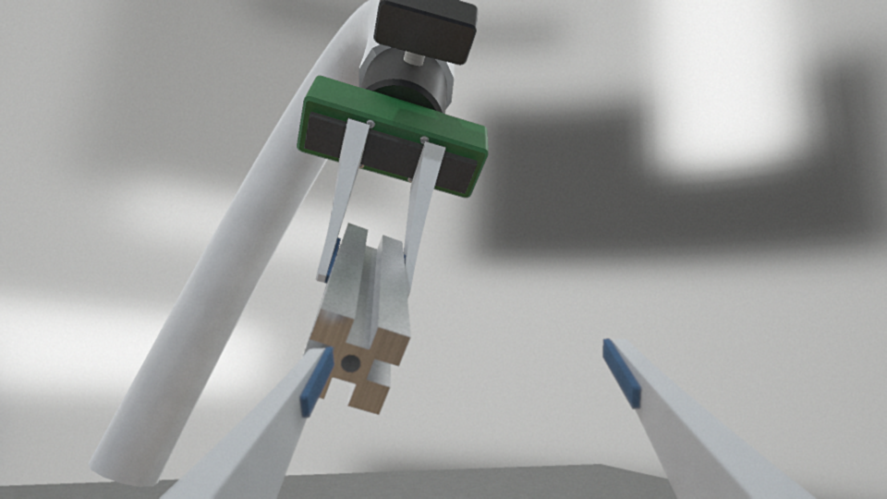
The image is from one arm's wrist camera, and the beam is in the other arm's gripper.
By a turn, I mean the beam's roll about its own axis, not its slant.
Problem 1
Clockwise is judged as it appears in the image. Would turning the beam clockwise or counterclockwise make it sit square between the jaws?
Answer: Counterclockwise

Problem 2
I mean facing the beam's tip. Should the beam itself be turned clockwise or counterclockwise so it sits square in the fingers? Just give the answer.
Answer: Counterclockwise

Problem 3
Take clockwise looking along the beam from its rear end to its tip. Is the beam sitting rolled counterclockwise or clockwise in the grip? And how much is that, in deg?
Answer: Counterclockwise, 5 degrees

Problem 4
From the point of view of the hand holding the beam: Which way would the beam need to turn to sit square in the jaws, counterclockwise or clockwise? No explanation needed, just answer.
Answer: Clockwise
